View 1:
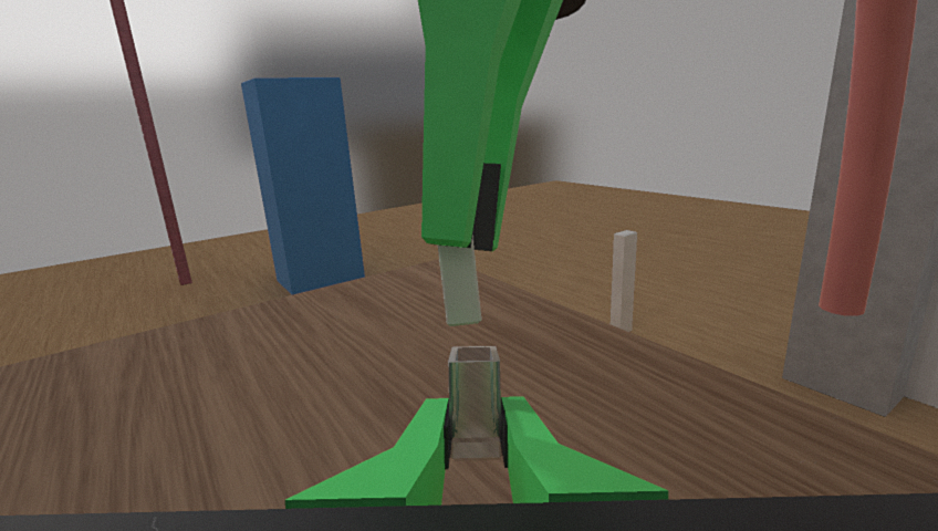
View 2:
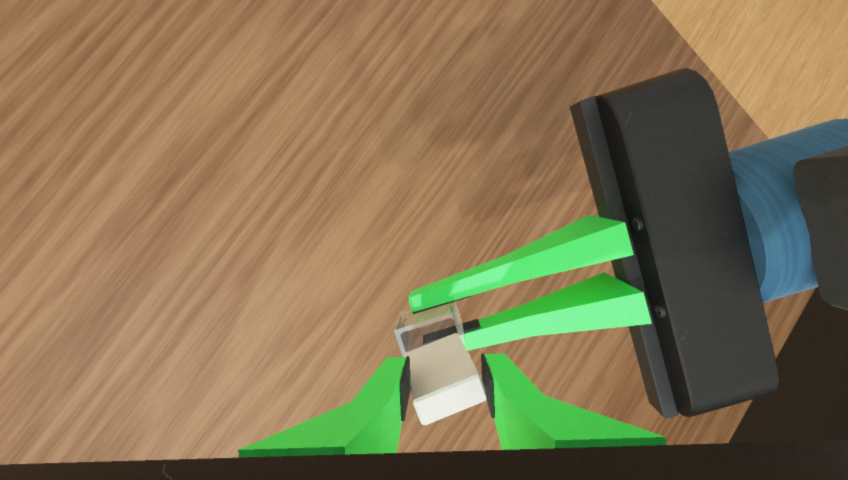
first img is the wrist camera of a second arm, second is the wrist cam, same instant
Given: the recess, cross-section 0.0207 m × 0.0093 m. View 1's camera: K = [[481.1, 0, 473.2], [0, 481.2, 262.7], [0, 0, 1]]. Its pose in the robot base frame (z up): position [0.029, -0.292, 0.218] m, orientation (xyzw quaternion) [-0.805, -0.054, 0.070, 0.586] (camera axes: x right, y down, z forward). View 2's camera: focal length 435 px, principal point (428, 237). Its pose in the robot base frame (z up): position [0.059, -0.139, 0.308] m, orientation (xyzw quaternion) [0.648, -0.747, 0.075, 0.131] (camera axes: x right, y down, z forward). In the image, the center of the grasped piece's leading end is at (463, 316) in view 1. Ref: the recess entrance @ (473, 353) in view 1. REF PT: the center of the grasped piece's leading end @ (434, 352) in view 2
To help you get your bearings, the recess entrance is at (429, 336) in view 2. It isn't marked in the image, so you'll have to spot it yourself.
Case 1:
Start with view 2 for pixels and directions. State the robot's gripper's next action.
Tilt the grasped piece's back end 9.1° left and 2.1° closer to the camera, pivoting on its tip. Twist it 2.2° clockwise, as seen from its back end. Shift the grasped piece 1.9 mm left and 2.0 mm closer to the camera. Then guide it straight in.
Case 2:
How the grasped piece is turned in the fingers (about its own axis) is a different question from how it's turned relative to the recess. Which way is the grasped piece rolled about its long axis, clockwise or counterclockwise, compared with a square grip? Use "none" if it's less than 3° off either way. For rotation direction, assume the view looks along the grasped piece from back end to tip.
counterclockwise
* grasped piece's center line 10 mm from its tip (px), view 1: (459, 278)
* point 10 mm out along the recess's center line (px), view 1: (473, 315)
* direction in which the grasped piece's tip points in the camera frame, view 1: [0.11, 0.99, 0.12]
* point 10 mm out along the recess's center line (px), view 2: (429, 347)
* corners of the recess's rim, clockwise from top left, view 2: (399, 333), (452, 317), (460, 340), (407, 356)
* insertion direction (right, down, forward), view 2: [0.02, -0.13, 0.99]
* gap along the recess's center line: 10.0 mm
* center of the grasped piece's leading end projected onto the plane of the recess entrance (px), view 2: (434, 342)
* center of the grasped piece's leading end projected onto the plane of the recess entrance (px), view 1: (464, 354)
